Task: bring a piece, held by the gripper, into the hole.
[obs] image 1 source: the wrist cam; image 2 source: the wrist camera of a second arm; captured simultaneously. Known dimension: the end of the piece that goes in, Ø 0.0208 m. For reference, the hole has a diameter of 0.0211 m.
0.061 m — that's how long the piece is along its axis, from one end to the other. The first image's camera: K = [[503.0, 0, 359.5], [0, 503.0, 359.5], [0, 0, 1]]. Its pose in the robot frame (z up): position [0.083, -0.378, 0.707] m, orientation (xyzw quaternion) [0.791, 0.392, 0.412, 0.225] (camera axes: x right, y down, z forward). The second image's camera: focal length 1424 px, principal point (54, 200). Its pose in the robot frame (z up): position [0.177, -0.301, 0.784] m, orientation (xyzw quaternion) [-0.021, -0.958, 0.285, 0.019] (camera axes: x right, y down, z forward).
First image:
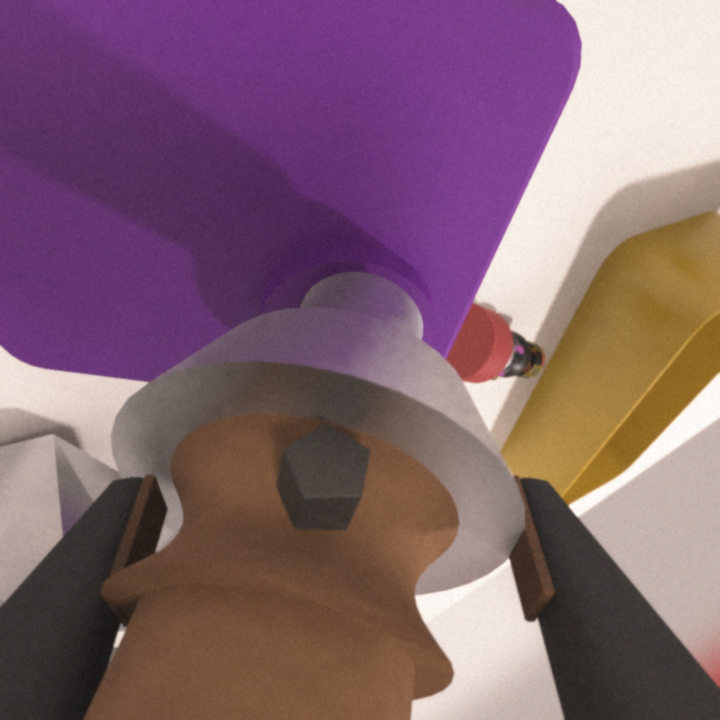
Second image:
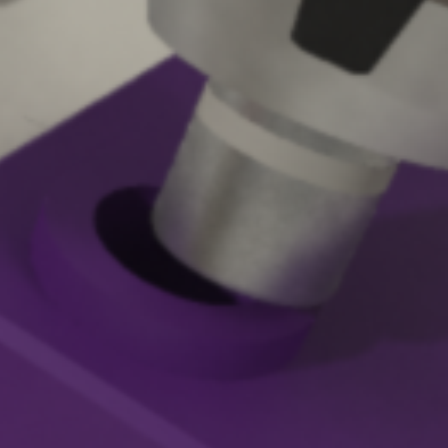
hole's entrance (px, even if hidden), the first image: (347, 337)
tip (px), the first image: (361, 321)
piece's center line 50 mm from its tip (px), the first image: (275, 643)
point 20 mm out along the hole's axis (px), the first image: (348, 424)
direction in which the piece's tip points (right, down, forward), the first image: [0.17, -0.68, 0.71]
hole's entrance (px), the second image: (185, 242)
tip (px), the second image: (240, 256)
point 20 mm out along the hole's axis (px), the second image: (252, 88)
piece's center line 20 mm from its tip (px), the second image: (318, 87)
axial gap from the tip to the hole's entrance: 2.7 mm
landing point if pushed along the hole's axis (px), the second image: (231, 275)
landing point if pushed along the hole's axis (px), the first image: (361, 311)
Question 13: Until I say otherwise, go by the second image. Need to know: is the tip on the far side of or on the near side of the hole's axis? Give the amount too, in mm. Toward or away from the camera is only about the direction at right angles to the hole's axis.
near side, 2.4 mm
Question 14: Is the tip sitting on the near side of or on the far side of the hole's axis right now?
near side
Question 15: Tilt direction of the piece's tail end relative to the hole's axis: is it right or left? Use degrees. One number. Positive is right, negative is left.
0
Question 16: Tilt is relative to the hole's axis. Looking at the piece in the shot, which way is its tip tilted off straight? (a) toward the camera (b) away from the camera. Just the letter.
a
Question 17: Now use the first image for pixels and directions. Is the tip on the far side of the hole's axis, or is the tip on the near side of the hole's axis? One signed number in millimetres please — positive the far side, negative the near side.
-5.8
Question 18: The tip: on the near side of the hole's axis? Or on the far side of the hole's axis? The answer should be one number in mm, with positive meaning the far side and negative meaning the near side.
-5.8
